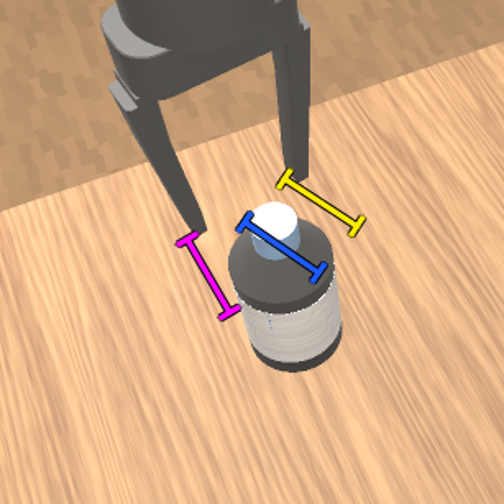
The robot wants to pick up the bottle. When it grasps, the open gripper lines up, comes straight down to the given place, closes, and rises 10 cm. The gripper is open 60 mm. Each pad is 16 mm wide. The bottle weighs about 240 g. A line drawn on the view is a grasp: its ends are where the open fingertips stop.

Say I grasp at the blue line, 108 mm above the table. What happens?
It's held firmly, and lifts cleanly.
